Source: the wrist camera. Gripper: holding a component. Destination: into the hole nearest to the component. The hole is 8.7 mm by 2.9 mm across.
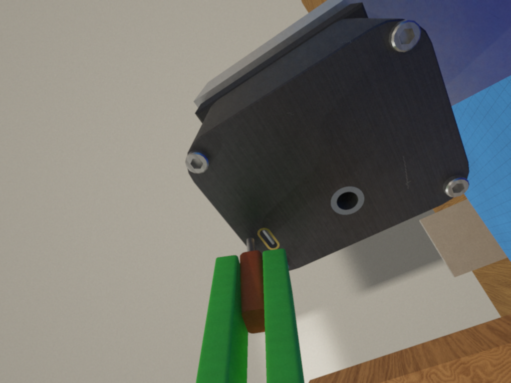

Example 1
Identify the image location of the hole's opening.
(268, 239)

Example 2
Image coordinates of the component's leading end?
(251, 245)

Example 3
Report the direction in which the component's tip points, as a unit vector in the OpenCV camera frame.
[-0.06, -0.59, 0.80]

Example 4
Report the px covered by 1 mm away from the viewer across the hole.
2.4

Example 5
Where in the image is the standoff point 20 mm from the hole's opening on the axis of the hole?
(271, 284)

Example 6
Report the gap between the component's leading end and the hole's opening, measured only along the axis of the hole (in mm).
2

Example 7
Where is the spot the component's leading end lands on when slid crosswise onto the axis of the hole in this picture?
(268, 242)

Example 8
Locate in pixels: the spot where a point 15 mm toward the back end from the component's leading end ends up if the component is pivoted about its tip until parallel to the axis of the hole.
(251, 279)

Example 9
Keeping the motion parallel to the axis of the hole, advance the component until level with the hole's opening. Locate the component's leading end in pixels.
(251, 242)

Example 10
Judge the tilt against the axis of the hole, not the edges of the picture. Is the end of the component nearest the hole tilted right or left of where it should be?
left

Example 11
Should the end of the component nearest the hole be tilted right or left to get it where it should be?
right

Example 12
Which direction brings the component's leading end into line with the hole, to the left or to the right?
right

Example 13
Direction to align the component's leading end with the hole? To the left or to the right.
right

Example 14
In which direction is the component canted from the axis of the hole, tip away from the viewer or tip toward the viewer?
toward

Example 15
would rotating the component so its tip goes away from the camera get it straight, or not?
yes

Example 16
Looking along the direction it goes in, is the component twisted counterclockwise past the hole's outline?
No.

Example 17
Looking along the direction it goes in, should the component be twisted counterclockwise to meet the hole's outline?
Yes.

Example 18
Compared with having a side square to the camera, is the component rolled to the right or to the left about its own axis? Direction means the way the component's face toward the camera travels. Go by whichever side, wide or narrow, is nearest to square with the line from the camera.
left
